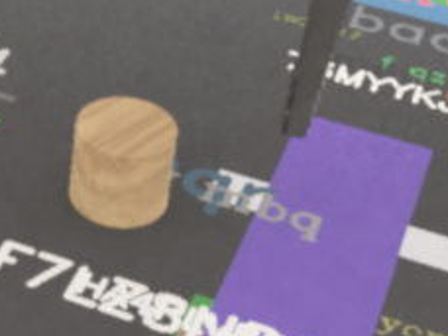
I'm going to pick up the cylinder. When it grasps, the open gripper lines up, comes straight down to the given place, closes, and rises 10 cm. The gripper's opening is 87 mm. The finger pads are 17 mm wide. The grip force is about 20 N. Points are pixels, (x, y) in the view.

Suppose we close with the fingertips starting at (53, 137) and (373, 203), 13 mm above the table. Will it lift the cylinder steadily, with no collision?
Yes
